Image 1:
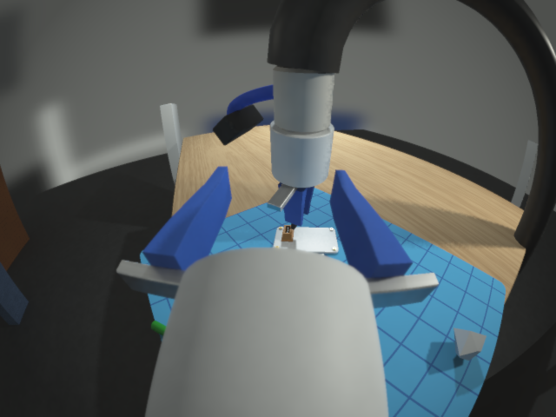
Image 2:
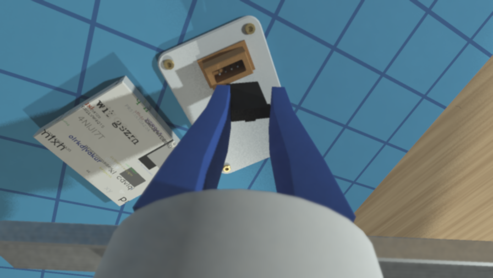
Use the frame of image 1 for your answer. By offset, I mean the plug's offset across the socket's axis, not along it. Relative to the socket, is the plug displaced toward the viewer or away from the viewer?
Away from the viewer
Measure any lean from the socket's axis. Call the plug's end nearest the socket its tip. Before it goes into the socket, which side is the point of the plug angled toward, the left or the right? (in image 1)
It's angled toward the left.
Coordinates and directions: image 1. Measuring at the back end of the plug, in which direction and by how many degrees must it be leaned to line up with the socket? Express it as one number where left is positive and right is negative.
+11°
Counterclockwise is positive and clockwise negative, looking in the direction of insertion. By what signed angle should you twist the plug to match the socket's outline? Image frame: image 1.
+20°
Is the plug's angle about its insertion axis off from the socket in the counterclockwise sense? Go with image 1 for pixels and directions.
No.
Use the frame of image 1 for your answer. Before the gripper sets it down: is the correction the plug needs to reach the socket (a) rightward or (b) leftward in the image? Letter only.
b
